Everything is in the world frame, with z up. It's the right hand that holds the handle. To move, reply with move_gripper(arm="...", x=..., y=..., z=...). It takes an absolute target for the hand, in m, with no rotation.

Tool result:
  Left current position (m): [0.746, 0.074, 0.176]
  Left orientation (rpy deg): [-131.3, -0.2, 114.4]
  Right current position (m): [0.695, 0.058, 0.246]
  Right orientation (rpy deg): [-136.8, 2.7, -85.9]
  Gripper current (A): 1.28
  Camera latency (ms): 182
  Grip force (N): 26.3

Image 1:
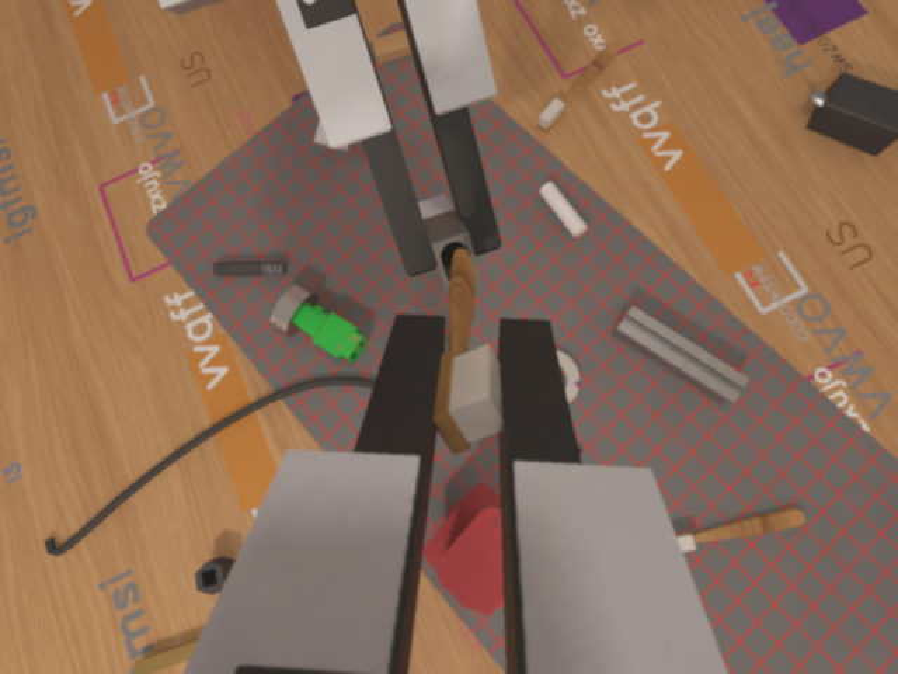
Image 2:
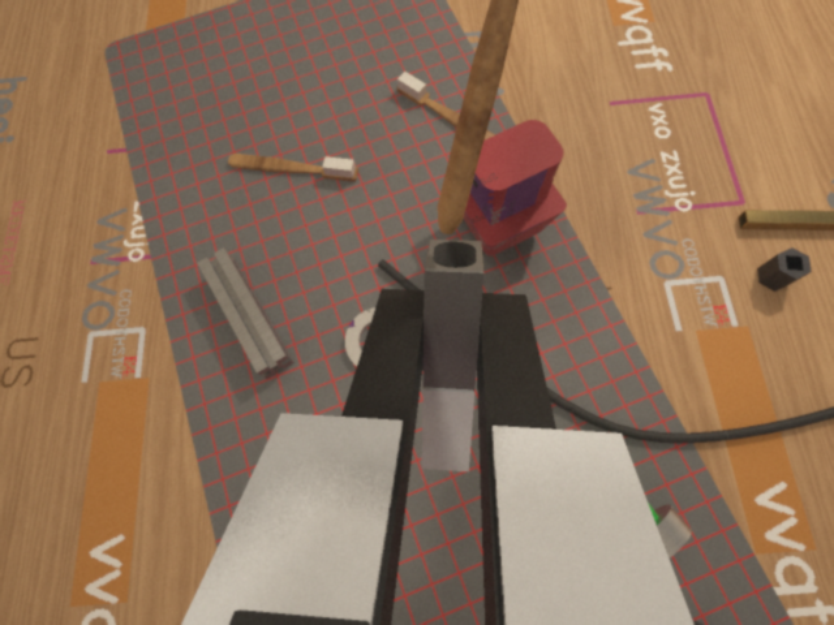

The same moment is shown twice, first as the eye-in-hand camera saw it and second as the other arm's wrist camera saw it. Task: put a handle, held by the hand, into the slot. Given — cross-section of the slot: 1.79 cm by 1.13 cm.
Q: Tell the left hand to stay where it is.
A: move_gripper(arm="left", x=0.746, y=0.074, z=0.176)
